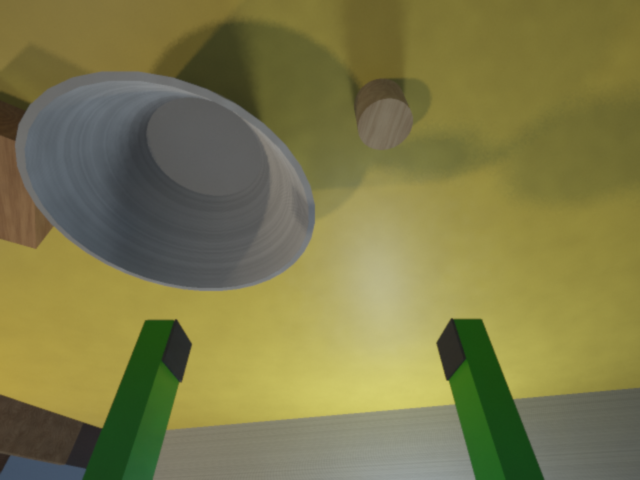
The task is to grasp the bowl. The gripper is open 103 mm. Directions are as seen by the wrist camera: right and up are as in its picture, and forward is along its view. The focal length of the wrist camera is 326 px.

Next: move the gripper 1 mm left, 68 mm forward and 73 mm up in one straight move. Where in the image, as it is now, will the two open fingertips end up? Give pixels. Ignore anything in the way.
[229, 180] and [399, 180]

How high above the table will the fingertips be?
32 mm

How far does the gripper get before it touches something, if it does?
All the way

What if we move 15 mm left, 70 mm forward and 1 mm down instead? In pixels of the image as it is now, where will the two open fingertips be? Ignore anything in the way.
[207, 301] and [375, 300]

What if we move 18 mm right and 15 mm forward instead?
[240, 322] and [470, 321]
